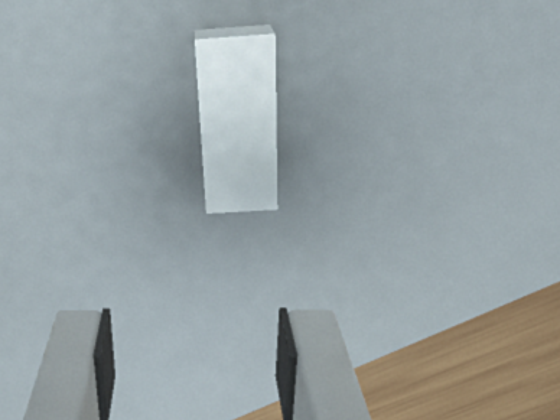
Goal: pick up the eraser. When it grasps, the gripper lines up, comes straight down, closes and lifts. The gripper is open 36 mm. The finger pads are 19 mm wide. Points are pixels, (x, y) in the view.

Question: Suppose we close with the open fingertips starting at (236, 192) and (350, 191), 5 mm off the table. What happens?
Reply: A finger hits the eraser on the way in.
